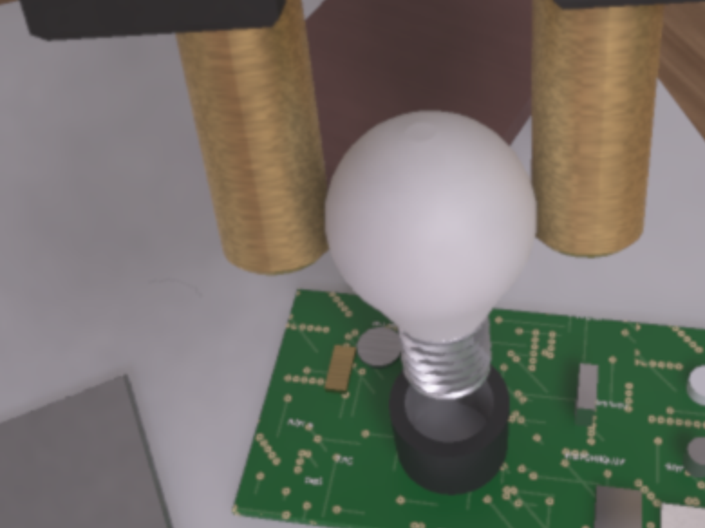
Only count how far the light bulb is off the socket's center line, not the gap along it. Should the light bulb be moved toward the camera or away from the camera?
toward the camera

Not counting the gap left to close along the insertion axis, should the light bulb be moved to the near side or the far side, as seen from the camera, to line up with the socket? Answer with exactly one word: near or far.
near

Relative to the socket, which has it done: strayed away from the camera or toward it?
away

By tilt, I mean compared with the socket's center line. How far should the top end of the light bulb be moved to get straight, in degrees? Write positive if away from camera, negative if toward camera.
-9°

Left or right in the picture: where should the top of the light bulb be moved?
Right

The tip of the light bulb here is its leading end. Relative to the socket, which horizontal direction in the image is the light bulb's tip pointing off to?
Right
